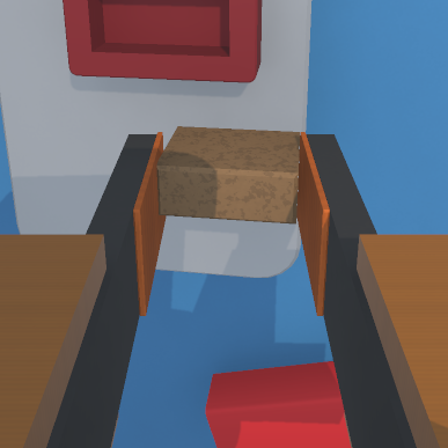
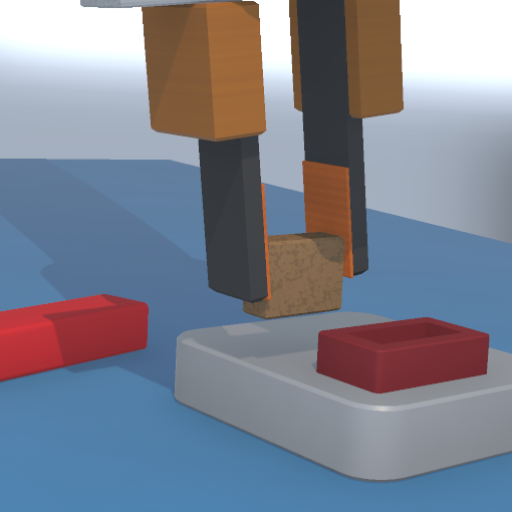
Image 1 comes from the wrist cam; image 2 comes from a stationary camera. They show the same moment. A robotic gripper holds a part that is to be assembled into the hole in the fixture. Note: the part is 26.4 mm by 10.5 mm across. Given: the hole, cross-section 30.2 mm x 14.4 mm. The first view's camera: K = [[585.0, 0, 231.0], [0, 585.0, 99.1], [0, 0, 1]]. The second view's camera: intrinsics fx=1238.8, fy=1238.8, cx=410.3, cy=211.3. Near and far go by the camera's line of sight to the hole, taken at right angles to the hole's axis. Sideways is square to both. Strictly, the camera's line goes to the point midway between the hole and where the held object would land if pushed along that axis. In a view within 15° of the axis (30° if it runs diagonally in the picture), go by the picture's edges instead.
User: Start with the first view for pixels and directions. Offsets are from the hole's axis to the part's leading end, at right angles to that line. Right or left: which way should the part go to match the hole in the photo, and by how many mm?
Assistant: Left, 29 mm
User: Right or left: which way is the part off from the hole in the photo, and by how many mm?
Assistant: Right, 29 mm
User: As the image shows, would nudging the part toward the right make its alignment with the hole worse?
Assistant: Yes
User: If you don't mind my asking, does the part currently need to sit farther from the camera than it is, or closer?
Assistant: closer
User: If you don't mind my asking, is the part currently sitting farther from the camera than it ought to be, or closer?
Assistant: farther
